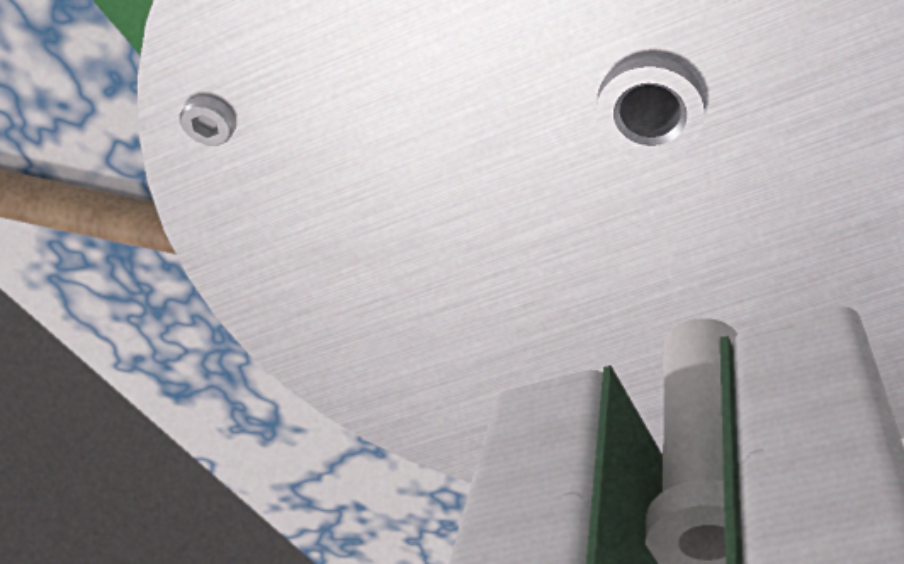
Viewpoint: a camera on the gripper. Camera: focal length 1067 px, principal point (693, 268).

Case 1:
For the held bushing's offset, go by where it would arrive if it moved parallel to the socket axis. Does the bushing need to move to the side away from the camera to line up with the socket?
Yes
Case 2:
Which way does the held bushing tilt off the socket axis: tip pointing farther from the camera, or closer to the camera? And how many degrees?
0 degrees
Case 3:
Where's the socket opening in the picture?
(650, 115)
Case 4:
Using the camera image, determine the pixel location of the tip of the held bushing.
(702, 345)
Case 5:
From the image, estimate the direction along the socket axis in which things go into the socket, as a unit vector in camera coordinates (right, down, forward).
[0.00, -0.65, 0.76]
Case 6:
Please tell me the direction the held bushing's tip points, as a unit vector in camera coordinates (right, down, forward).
[-0.01, -0.66, 0.75]
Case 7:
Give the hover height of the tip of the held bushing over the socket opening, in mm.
39 mm
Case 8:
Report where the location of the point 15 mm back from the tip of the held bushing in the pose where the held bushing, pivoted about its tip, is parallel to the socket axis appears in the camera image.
(704, 500)
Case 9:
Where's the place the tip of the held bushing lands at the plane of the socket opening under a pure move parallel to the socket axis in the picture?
(698, 86)
